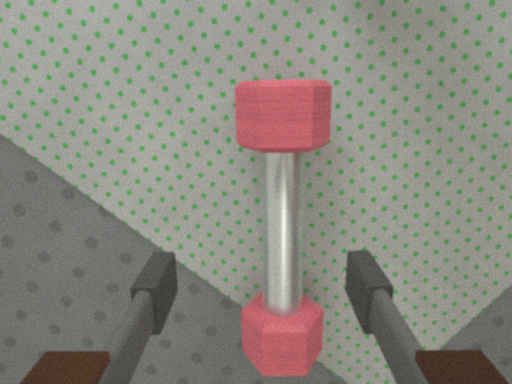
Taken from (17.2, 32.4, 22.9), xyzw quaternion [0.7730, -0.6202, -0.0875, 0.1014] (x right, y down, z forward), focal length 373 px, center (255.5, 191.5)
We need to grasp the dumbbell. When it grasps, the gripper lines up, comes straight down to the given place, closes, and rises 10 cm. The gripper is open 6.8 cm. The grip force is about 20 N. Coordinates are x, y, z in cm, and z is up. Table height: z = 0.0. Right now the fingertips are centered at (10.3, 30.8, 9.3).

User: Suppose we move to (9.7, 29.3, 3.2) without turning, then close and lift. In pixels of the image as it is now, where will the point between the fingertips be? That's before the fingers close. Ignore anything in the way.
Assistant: (283, 236)

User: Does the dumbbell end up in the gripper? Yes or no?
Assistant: No
